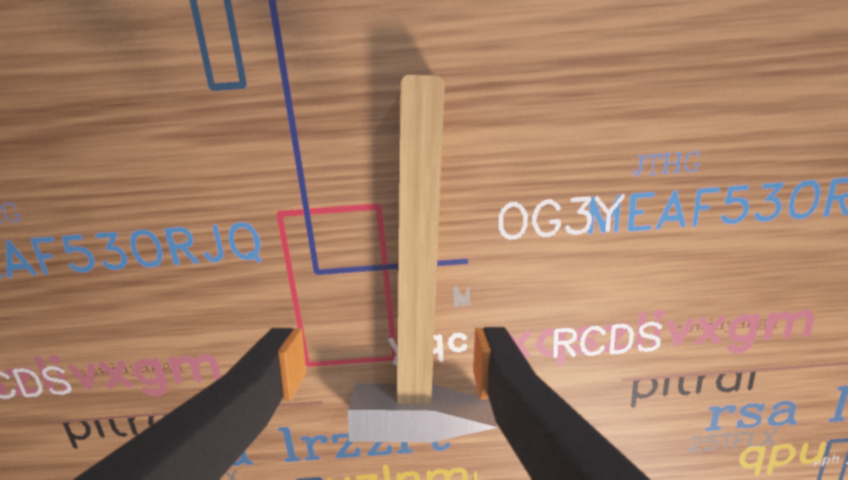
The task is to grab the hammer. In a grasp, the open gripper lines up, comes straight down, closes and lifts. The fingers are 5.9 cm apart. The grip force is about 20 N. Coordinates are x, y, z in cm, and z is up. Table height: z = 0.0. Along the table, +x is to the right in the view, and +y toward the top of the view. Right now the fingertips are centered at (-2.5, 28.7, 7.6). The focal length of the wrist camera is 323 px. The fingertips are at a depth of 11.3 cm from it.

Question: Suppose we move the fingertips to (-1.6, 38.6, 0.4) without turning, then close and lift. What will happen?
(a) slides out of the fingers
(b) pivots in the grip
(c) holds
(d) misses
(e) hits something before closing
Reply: b

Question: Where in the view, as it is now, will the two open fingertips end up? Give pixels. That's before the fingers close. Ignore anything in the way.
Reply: (355, 84) and (476, 85)

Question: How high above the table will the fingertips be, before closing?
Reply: 0.4 cm

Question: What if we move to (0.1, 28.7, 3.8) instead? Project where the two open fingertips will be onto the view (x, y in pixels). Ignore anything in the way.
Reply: (388, 302) and (515, 302)

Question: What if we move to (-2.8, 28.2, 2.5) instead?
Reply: (334, 300) and (451, 300)

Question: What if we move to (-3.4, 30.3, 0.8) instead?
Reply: (327, 251) and (436, 251)

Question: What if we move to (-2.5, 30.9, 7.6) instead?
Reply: (298, 290) and (476, 290)
